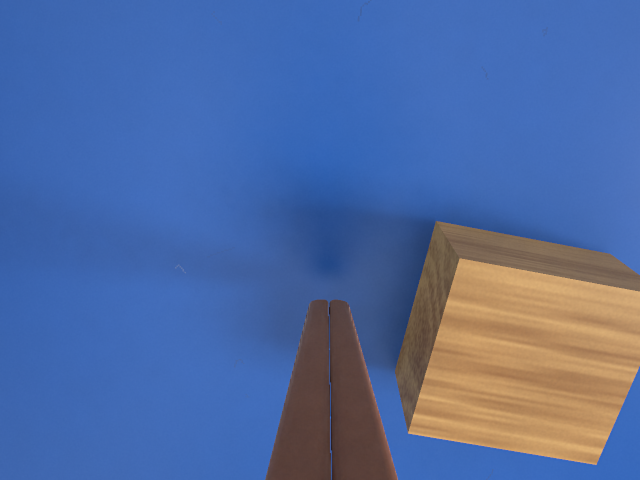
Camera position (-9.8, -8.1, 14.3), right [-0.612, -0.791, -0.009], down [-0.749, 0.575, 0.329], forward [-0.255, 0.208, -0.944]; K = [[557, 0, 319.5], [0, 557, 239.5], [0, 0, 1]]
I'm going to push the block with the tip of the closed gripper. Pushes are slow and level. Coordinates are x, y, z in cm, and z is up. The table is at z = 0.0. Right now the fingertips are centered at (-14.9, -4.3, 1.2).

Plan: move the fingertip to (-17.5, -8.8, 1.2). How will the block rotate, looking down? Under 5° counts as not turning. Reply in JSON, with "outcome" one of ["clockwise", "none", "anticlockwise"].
{"outcome": "clockwise"}
